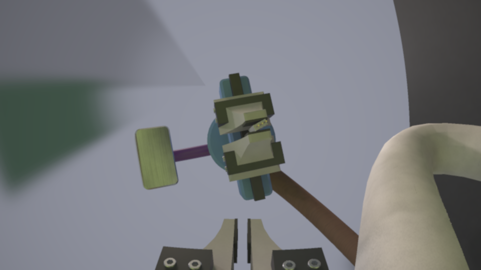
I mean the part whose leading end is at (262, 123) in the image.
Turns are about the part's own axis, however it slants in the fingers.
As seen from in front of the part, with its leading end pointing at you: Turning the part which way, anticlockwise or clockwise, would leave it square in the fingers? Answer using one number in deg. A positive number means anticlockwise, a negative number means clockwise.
-18
